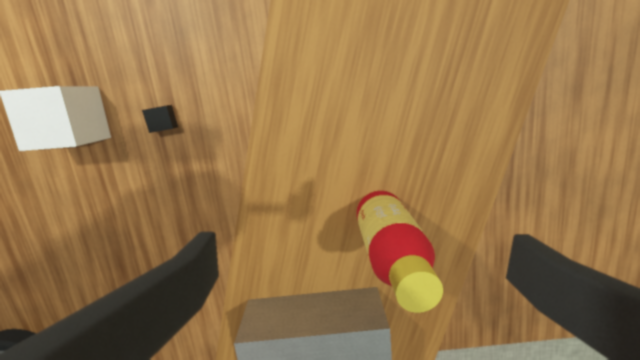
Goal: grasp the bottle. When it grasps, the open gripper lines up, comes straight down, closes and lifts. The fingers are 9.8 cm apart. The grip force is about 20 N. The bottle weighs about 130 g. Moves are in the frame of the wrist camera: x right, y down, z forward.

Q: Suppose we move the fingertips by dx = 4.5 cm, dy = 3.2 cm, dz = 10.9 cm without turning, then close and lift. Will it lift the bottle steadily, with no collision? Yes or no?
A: Yes

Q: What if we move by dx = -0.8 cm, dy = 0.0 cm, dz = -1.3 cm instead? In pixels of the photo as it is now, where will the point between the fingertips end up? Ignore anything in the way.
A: (343, 266)

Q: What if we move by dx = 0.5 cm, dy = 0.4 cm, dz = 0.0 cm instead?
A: (379, 267)

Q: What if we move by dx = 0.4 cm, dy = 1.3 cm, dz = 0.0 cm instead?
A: (376, 294)

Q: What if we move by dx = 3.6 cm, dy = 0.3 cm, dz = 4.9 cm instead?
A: (425, 238)
